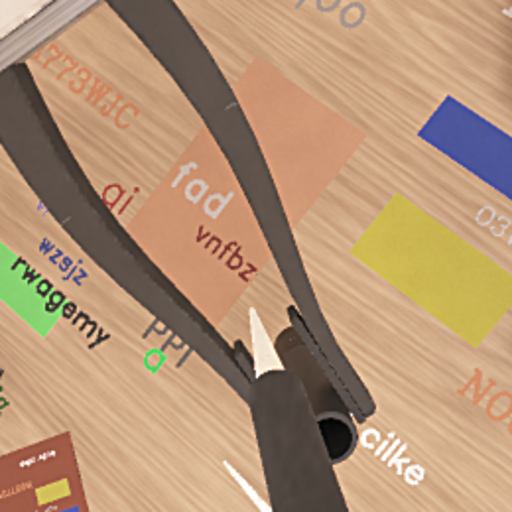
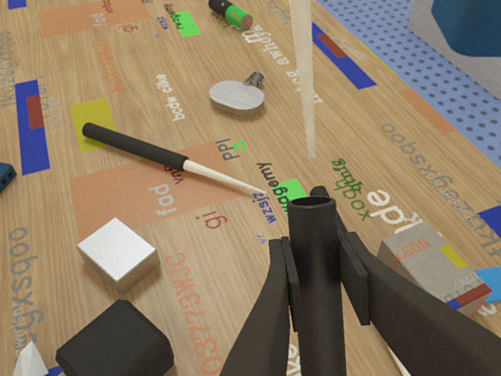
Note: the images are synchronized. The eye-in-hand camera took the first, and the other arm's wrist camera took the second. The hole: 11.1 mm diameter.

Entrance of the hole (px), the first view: (329, 439)
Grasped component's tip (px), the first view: (251, 310)
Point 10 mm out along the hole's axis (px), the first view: (335, 455)
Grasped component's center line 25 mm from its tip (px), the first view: (261, 344)
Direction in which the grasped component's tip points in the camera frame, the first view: [-0.03, -0.36, 0.93]
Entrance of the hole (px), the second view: (311, 201)
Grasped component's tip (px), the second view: (312, 157)
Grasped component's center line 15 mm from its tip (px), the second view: (305, 73)
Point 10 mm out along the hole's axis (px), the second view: (308, 166)
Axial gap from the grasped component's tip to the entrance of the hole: 17.8 mm
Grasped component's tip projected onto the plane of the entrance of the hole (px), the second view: (318, 249)
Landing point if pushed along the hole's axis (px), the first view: (246, 289)
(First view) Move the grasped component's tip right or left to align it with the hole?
Right
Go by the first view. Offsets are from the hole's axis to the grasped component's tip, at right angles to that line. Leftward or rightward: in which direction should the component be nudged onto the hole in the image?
Rightward
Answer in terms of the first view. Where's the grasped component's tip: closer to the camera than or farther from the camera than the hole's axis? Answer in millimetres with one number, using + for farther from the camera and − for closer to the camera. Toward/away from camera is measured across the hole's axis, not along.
-41.8
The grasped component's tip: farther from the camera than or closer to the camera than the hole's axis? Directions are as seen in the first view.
Closer
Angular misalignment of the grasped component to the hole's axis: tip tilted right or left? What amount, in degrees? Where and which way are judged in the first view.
0°
